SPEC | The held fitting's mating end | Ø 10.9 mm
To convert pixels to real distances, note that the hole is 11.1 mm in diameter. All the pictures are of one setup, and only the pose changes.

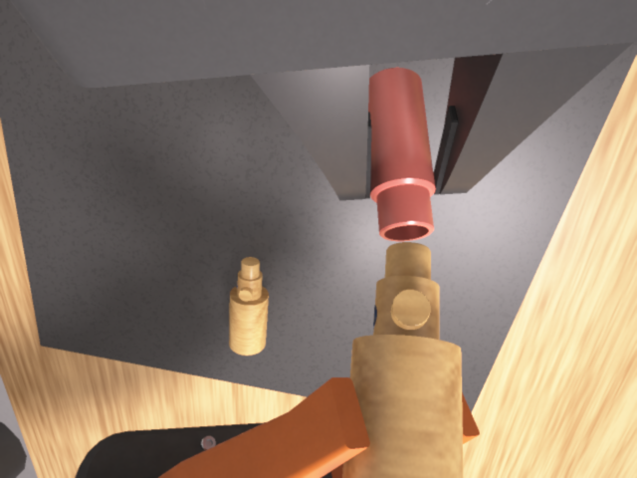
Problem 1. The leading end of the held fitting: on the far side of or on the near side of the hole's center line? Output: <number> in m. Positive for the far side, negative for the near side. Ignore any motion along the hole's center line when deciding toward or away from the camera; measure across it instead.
0.000
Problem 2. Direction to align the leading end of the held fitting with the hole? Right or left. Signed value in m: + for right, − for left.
0.000
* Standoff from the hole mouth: 0.005 m

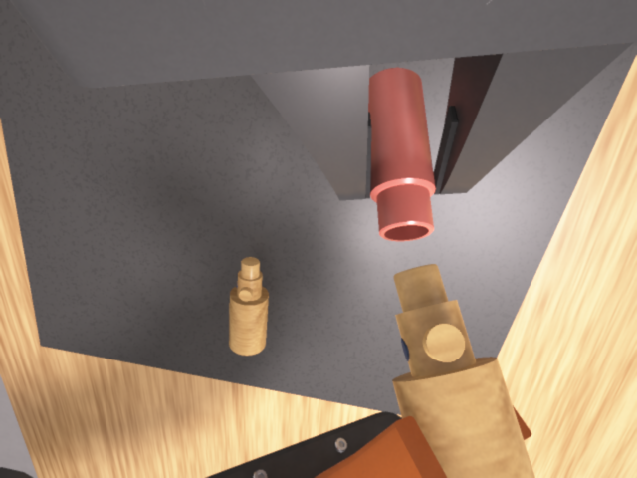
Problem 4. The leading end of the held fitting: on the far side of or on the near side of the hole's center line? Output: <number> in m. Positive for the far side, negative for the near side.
-0.001
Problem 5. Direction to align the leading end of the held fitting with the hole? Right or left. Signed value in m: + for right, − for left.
-0.001
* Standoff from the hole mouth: 0.010 m

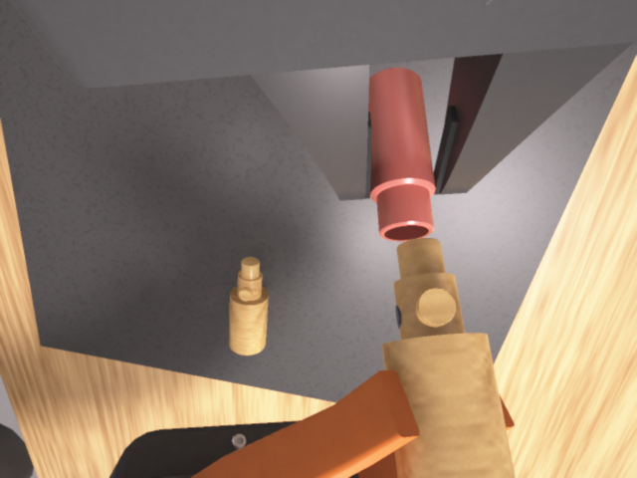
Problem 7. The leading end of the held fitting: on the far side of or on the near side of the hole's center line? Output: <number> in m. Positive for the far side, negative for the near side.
0.001
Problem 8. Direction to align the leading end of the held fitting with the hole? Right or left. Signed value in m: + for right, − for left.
-0.003
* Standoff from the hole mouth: 0.003 m

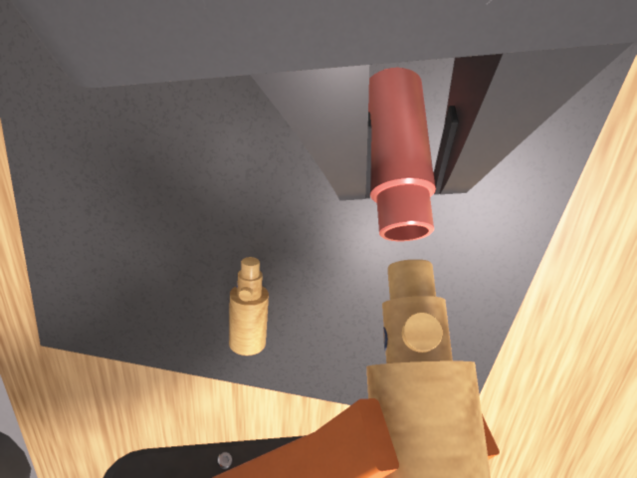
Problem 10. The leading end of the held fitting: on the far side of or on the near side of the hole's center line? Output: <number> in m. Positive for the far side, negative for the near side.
0.000
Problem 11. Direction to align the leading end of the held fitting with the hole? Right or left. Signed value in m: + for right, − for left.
0.000
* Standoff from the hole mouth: 0.008 m

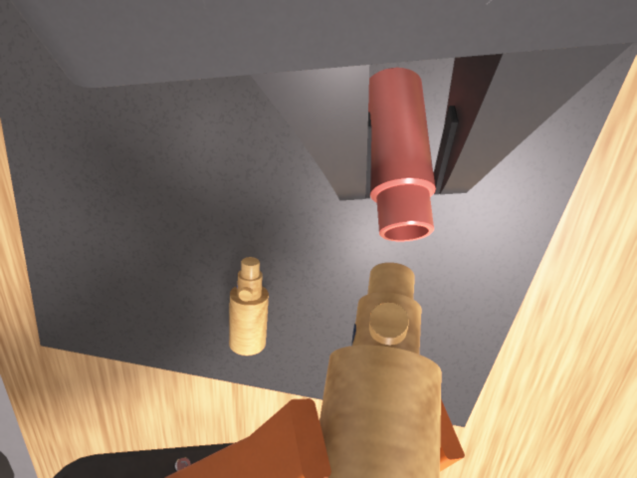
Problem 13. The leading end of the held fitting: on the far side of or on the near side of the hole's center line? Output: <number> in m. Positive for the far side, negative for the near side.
0.000
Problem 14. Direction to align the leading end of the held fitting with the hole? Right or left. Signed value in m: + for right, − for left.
0.004
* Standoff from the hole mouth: 0.010 m

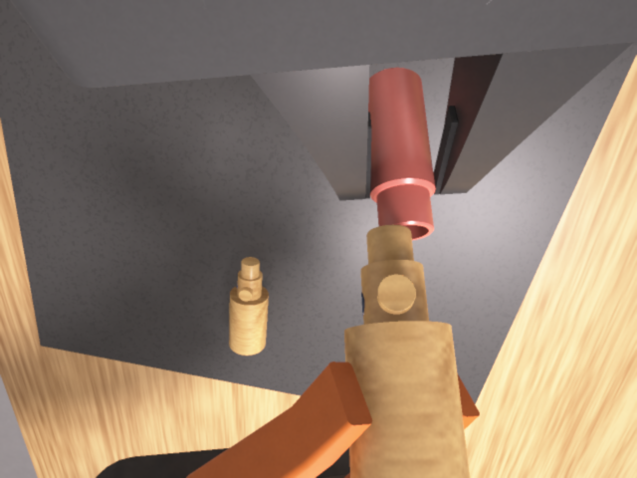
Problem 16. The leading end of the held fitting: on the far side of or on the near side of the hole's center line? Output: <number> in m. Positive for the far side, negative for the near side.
-0.003
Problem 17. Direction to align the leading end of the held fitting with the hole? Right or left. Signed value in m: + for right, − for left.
0.004
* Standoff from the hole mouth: 0.001 m
